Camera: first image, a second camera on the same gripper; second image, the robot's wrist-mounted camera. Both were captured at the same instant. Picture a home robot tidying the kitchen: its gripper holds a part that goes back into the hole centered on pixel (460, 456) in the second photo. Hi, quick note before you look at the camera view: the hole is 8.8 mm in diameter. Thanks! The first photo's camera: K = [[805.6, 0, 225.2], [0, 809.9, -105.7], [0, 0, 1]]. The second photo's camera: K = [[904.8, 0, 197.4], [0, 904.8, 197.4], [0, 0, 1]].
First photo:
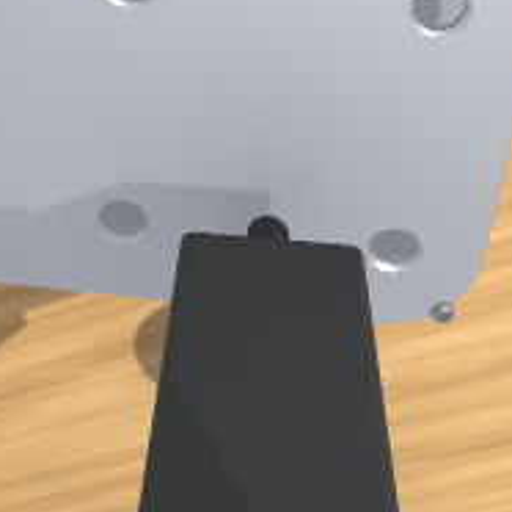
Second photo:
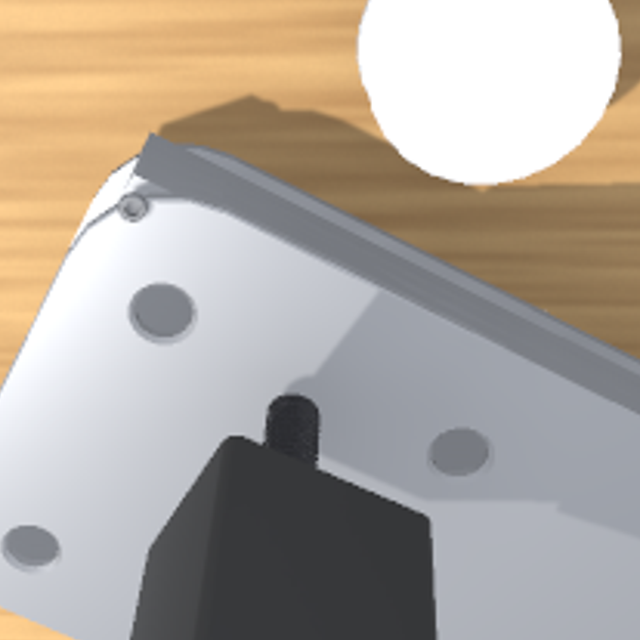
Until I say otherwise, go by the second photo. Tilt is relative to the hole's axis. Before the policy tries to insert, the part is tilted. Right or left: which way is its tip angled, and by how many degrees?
Right, 7 degrees

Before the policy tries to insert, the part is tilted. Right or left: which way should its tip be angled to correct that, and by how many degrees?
Left, 7 degrees

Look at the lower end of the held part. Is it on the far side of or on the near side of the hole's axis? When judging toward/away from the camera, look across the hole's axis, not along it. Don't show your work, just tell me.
Near side

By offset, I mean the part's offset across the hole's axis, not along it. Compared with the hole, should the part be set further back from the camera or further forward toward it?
Further back

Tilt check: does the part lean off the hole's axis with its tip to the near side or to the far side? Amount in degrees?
Near side, 9°

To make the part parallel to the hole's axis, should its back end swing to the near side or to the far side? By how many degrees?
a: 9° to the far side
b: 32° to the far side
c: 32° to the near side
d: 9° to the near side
d
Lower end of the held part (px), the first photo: (267, 234)
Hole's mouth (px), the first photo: (122, 222)
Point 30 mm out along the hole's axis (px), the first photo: (87, 365)
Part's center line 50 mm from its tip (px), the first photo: (264, 474)
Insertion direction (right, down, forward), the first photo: [0.06, -0.37, 0.93]
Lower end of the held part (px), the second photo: (293, 411)
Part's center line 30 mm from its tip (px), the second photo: (278, 588)
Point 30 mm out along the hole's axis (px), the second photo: (507, 608)
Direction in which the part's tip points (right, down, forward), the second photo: [0.15, -0.52, 0.84]
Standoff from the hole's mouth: 3.0 mm
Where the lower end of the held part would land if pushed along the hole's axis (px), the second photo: (293, 400)
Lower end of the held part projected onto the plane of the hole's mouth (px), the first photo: (268, 221)
